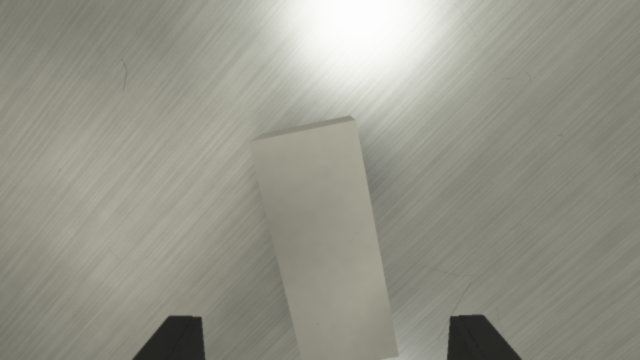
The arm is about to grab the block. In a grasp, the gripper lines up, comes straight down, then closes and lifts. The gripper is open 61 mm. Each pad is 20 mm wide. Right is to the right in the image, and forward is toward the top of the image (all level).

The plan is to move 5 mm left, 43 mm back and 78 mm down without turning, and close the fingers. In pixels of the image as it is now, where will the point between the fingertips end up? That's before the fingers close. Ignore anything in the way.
(314, 323)

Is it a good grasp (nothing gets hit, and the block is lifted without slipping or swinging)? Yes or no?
No

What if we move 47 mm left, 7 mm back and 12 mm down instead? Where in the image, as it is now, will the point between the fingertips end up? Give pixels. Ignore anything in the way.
(163, 345)

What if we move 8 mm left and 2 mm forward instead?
(295, 345)

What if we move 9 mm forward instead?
(325, 318)

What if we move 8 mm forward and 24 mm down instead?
(325, 278)
